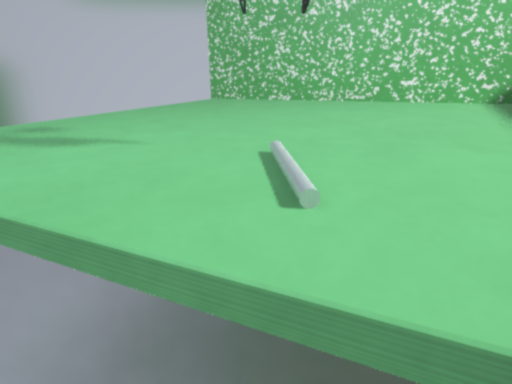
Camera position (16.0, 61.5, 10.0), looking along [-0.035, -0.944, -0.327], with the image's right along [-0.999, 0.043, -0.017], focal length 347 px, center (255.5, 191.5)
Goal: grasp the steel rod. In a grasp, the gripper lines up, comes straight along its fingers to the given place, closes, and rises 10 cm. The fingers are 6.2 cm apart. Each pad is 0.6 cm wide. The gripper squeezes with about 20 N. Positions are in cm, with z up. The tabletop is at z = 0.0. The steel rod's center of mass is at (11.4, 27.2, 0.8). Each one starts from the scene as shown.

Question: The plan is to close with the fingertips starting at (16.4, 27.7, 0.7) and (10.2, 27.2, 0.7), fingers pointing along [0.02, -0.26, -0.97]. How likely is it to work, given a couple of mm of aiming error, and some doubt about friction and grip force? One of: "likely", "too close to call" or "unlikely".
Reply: likely

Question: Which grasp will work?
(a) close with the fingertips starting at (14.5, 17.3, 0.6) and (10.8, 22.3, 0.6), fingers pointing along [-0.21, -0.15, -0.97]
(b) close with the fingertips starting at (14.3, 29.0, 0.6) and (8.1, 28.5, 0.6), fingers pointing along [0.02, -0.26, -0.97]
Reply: (b)
